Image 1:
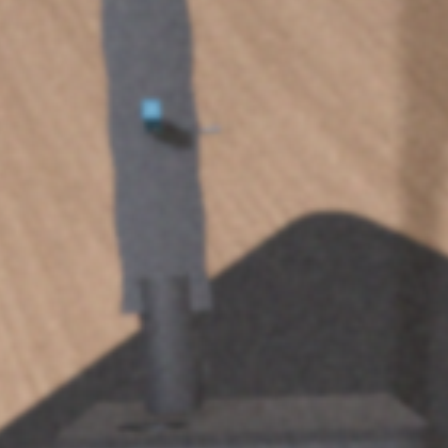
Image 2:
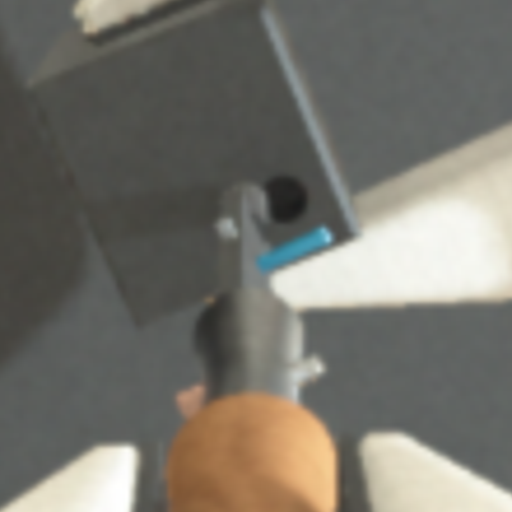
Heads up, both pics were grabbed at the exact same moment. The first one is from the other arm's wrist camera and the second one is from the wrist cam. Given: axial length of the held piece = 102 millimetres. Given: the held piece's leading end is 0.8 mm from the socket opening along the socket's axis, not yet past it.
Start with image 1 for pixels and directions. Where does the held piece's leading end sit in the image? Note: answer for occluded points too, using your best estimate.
(174, 410)

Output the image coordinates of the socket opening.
(152, 426)

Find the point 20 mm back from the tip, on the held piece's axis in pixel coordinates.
(157, 173)

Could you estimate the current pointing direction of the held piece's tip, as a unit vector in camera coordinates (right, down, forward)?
[0.07, 1.00, 0.02]

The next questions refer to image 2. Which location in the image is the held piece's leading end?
(245, 203)

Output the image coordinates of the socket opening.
(283, 200)

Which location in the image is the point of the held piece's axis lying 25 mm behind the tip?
(246, 275)

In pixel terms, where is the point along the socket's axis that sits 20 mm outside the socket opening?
(288, 246)

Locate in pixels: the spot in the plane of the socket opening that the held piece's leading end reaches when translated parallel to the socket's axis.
(245, 201)

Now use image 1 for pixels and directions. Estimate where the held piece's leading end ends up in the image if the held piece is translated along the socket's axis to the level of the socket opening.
(174, 420)

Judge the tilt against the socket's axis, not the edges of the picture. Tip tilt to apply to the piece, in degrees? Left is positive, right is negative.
+2°

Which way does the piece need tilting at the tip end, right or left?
Left

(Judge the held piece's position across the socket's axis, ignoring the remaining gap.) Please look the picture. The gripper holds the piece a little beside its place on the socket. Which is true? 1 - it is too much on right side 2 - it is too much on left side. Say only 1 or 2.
1

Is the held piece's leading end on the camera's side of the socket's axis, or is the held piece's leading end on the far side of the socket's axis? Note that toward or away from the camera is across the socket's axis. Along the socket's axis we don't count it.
Far side

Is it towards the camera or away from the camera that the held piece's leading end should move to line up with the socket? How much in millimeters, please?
3.9 mm towards

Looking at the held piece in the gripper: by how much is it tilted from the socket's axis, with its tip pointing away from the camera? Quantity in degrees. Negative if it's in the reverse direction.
-1

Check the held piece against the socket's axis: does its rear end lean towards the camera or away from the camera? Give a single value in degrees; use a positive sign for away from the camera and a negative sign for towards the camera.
+1

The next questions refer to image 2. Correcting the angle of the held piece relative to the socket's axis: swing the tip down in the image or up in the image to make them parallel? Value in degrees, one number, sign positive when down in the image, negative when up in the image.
+3

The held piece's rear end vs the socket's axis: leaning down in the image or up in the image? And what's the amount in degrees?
3° down

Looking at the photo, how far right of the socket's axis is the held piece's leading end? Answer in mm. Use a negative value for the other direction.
-4.3

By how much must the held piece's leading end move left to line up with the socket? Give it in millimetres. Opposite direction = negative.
-4.3
